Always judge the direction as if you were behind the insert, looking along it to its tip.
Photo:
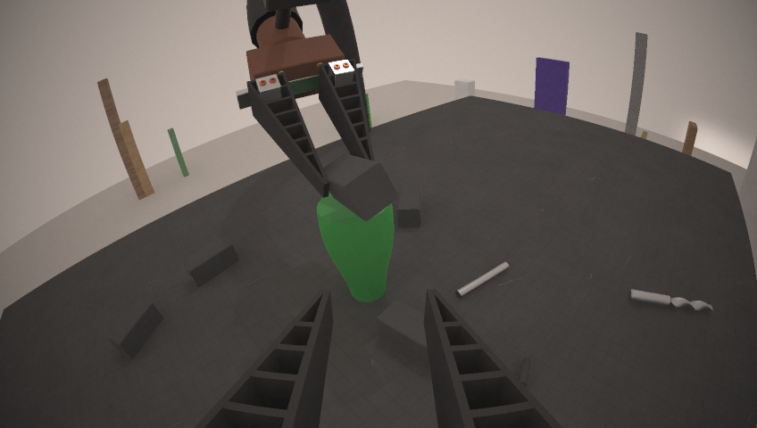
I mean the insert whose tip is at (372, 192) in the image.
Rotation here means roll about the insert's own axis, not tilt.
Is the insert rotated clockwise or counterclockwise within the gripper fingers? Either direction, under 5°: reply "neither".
clockwise
